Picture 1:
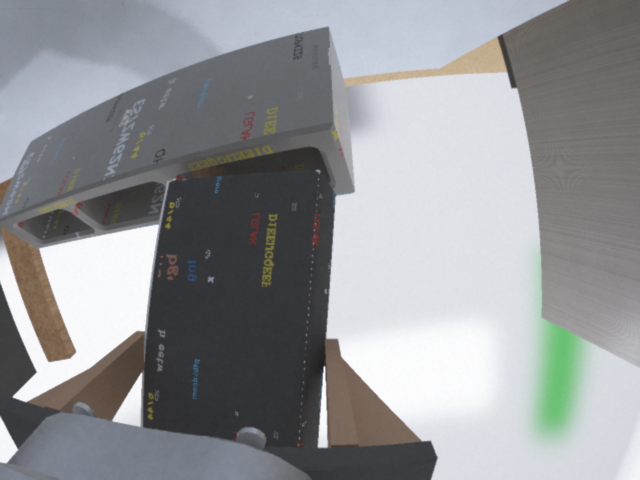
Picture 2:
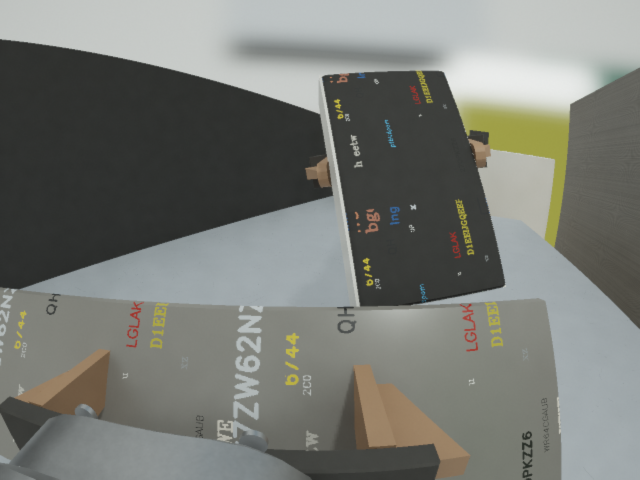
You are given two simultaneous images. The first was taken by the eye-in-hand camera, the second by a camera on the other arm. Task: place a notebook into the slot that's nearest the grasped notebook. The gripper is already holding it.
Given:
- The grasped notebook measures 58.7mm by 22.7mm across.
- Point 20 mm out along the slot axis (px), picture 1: [244, 228]
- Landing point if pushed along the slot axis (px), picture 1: [251, 169]
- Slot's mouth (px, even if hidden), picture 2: [427, 317]
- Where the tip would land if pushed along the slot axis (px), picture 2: [431, 321]

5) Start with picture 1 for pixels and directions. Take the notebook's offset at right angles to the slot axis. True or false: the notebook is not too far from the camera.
True
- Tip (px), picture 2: [429, 302]
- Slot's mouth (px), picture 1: [250, 182]
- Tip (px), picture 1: [249, 186]
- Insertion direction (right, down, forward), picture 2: [0.00, 0.90, -0.44]

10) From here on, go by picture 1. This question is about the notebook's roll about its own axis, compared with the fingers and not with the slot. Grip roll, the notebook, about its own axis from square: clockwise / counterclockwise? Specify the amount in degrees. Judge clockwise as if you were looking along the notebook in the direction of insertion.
15° counterclockwise
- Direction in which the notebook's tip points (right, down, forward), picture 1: [0.07, -0.97, 0.23]

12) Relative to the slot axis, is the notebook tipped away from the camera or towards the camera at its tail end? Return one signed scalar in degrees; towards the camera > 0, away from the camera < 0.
-15
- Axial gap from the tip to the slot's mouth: 7.7 mm
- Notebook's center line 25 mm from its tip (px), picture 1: [240, 256]
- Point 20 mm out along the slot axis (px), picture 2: [422, 265]
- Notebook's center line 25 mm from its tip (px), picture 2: [418, 238]
